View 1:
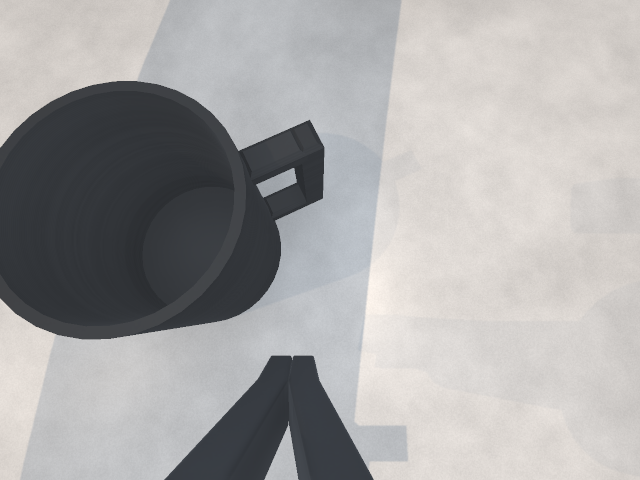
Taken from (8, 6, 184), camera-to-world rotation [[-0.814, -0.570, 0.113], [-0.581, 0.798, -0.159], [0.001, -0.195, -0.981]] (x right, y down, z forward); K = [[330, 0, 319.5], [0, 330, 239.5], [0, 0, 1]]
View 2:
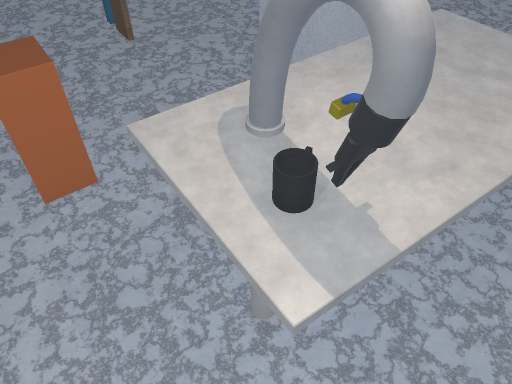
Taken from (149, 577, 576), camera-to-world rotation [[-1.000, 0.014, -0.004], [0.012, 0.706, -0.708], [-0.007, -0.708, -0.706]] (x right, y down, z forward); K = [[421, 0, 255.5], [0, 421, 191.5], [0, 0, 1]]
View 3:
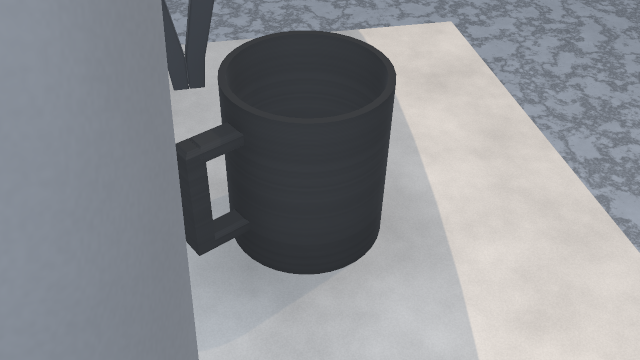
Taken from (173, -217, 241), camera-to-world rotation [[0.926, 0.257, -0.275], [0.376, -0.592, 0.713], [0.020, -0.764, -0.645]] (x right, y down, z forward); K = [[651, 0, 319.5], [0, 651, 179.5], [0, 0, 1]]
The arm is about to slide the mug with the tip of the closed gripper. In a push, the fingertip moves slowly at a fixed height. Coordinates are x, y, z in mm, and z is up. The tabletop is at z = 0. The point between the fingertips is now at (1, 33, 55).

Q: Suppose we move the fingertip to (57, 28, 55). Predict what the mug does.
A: It slides, and turns clockwise by about 15° (seen from above).
